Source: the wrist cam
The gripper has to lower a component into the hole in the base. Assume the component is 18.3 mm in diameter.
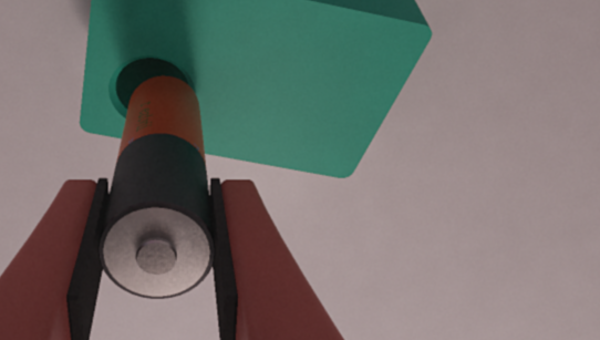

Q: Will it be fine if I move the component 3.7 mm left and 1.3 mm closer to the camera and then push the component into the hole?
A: No. Tilt the component's tail end 17° farther from the camera, pivoting on its leading end. Then make that move, and slide it straight in.
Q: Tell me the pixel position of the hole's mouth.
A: (151, 93)
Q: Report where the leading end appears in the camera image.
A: (164, 110)
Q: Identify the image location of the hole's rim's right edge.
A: (188, 98)
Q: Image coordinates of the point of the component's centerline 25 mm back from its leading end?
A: (162, 149)
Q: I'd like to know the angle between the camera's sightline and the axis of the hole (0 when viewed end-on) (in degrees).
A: 36
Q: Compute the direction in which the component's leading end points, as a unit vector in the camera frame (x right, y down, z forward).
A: [0.00, -0.45, 0.89]
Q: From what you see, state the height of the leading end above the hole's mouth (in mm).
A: 4.8
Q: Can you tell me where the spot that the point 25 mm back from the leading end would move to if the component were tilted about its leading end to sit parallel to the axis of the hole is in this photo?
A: (157, 177)
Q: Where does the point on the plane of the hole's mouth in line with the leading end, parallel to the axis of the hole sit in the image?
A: (165, 99)
